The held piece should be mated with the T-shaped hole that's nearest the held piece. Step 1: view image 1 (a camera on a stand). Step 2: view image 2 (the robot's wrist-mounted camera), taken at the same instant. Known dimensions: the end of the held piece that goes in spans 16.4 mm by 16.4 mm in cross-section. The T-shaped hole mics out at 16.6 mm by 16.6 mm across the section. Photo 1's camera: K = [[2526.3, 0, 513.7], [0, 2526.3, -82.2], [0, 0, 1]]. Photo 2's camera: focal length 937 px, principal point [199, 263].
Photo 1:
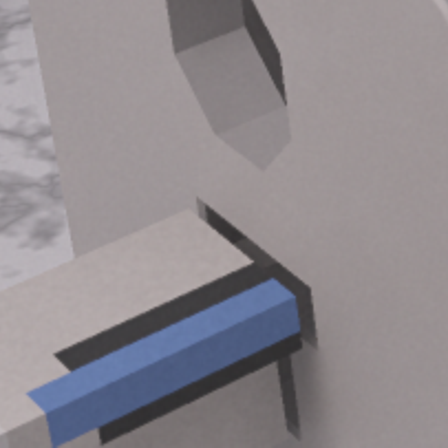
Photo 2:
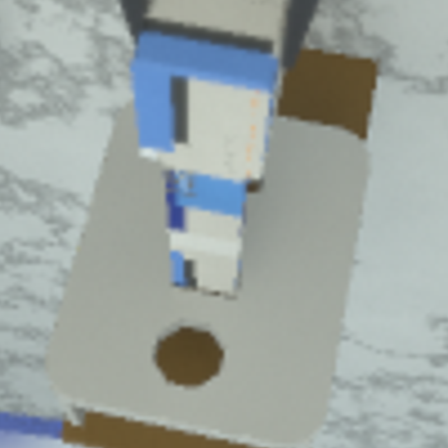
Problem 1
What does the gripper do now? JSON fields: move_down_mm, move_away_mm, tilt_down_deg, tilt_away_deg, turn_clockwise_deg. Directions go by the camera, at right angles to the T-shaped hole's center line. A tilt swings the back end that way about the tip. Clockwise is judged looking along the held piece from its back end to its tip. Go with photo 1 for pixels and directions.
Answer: {"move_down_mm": 0.0, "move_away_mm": 0.0, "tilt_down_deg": 0, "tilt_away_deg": -1, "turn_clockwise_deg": 0}
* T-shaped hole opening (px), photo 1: [264, 332]
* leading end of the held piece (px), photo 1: [253, 336]
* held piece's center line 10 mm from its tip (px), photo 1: [143, 389]
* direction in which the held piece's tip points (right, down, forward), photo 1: [0.80, -0.32, 0.50]
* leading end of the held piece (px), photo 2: [210, 260]
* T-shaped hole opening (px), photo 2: [210, 262]
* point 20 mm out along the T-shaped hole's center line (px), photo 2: [210, 230]
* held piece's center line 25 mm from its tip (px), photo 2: [211, 219]
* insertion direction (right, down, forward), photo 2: [0.01, 0.38, 0.92]
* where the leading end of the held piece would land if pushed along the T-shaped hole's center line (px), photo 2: [210, 262]
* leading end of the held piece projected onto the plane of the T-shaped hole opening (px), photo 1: [264, 332]
